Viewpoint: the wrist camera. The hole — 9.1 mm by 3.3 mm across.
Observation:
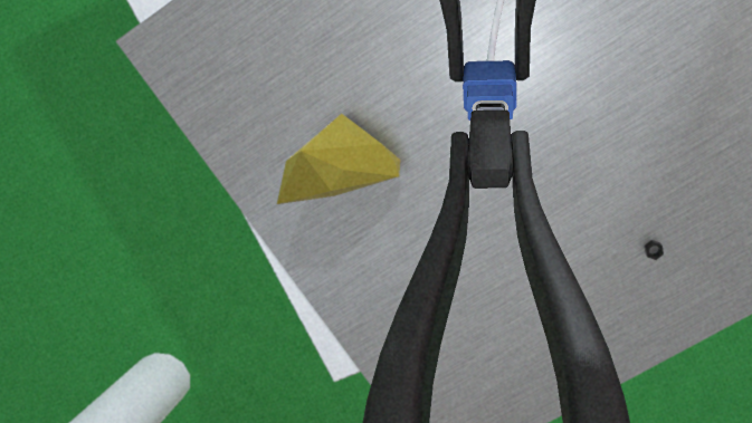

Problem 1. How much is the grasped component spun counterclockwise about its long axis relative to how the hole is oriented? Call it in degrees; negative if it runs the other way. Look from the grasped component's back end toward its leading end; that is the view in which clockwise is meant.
0
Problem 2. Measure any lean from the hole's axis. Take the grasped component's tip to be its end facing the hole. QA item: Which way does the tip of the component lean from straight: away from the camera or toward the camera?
The tip leans 5° away from the camera.
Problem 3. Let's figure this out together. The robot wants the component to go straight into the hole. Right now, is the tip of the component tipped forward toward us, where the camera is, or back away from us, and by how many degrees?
Back away from us, 5 degrees.
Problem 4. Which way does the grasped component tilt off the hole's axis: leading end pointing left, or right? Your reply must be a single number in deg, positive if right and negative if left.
1
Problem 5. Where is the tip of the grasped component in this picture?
(490, 110)
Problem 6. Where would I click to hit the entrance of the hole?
(490, 108)
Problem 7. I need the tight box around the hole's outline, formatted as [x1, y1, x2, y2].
[475, 103, 505, 113]
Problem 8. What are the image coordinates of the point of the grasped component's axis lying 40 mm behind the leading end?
(490, 173)
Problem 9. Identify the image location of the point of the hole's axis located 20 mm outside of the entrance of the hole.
(491, 141)
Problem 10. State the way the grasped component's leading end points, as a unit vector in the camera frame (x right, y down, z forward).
[0.00, -0.46, 0.89]
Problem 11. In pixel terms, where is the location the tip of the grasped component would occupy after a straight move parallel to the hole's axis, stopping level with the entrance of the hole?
(490, 108)
